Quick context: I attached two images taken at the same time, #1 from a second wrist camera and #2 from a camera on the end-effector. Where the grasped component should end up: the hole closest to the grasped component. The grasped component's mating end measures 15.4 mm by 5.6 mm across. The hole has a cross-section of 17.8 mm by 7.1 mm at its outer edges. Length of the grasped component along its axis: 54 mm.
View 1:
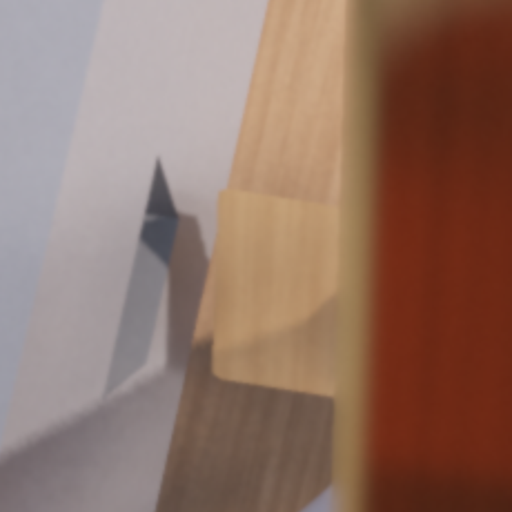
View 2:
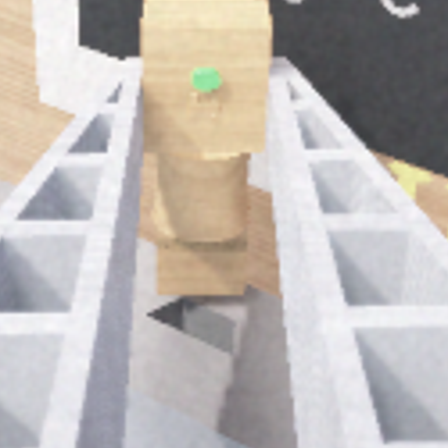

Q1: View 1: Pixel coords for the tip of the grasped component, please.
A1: (226, 270)
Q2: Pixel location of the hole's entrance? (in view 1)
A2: (147, 283)
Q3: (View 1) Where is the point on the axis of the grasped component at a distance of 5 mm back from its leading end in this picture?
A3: (292, 281)
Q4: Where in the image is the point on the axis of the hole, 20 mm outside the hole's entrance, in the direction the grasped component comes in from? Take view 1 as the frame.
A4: (419, 334)
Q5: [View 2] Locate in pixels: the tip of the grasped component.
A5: (200, 284)
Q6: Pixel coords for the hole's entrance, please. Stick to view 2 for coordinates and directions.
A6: (198, 321)
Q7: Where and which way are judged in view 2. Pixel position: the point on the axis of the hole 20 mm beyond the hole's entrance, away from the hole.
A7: (201, 236)
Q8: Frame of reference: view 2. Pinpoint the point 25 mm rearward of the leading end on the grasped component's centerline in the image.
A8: (202, 169)
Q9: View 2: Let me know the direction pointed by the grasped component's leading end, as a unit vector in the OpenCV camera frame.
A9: [-0.02, 0.86, 0.51]
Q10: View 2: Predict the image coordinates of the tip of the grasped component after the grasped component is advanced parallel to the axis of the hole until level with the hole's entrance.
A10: (199, 300)
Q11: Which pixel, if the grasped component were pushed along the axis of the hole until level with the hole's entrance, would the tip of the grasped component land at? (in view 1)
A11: (174, 261)
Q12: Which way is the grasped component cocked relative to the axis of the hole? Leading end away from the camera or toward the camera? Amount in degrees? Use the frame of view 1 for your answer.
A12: Toward, 2°
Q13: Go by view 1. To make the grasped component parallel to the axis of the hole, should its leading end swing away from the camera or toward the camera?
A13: Away
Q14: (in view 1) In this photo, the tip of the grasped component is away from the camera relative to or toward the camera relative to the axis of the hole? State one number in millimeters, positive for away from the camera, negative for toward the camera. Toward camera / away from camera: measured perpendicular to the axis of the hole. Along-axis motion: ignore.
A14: +4.8
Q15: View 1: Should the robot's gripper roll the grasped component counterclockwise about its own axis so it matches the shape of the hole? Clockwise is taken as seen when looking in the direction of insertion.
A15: No
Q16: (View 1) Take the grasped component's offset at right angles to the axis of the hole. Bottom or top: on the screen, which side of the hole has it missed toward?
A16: top
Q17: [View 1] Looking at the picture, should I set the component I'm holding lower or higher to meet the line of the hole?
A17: lower
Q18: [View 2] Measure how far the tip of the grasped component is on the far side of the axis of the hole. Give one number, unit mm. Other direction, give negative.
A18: +5.2
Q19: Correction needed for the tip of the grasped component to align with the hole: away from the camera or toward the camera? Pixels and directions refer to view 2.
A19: Toward
